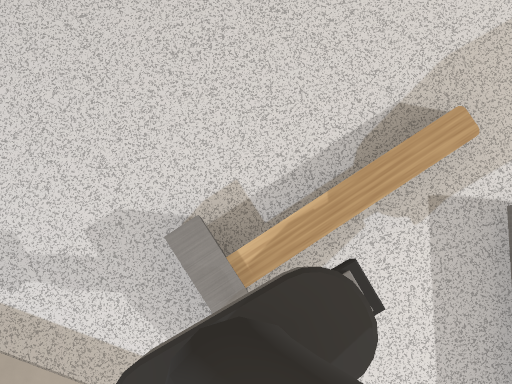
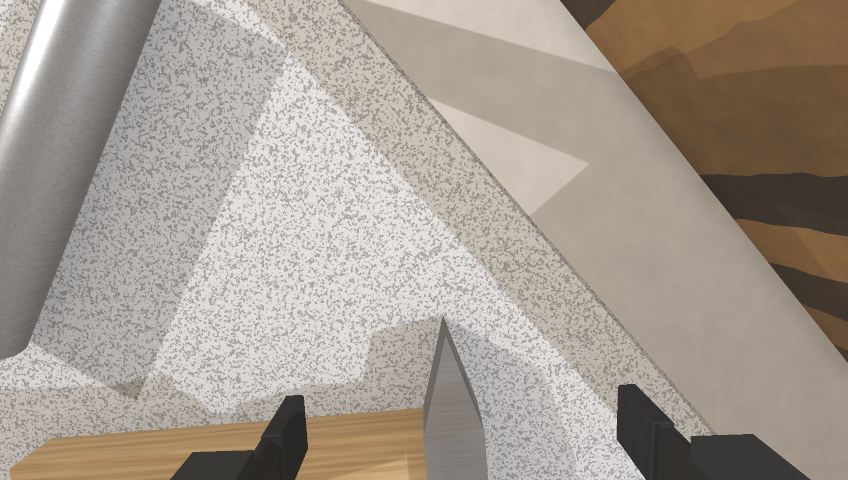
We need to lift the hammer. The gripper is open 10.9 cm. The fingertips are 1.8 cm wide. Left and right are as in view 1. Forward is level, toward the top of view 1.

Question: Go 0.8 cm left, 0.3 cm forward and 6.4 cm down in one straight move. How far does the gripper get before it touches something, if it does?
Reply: About 5.7 cm
